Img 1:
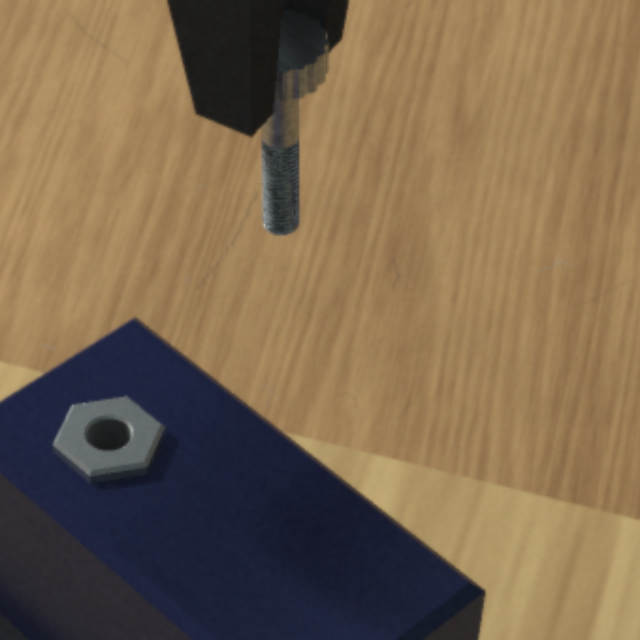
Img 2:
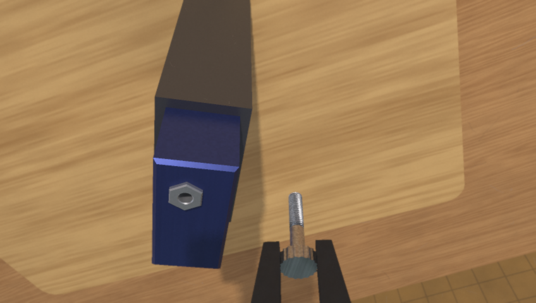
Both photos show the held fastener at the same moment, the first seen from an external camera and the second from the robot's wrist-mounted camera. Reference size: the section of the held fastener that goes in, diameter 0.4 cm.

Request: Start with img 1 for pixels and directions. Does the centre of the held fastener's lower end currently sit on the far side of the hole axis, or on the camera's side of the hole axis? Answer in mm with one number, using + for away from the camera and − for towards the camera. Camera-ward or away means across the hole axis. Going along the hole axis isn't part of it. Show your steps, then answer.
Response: Img 1: tip at [281, 223], hole at [108, 432]
Img 2: tip at [295, 196], hole at [185, 198]
Let g be the gap along the axis, d the offset away from img 1's camera, and s the offset to the right in img 1
s ≈ 17.8 mm
In img 1 it looks 21.2 mm out along the axis: 0.68 g + 0.73 d - 0.04 s = 21.2
In img 2 it looks -4.5 mm out along the axis: 0.73 g - 0.53 d + 0.43 s = -4.5
Solving: g = 3.1 mm, d = 27.2 mm
=> 27.2
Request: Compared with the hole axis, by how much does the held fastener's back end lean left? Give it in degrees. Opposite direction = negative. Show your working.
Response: Tip at [281, 223]
20 mm back along its center line: [279, 76]
If it were straight, that would be at [285, 70]
The difference has a component of 6.4 px left
At about 10.12 px/mm, that's 6.4 / 10.12 = 0.6 mm
Its back end leans asin(0.6 / 20) = 2° that way, so its tip points right
=> 2
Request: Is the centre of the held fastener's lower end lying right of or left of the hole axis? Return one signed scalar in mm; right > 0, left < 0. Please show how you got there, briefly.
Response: Tip at [281, 223], hole at [108, 432]
Gap along the axis ≈ 3.0 mm
Pushed straight in, it lands at [280, 244]
Its miss has a component of 172.8 px right
Scale that way ≈ 9.72 px/mm
Offset = 172.8 / 9.72 = 17.8 mm
=> 17.8
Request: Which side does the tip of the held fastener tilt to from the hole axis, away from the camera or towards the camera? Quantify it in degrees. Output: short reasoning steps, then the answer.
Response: If it were straight, the held fastener would be seen about 49° from end-on
It's seen about 46° from end-on
Its back end leans 49 - 46 = 3° towards the camera, so its tip points away from the camera
=> away, 3°
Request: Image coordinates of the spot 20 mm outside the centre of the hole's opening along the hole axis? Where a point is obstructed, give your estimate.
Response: [100, 283]
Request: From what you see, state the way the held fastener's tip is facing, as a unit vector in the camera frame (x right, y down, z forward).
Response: [0.01, 0.60, 0.80]
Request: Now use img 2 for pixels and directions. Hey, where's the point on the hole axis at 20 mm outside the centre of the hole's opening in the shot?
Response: [177, 254]
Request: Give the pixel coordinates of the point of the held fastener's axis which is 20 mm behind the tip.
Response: [297, 253]
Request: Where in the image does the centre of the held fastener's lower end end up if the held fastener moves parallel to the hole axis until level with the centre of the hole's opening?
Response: [294, 189]
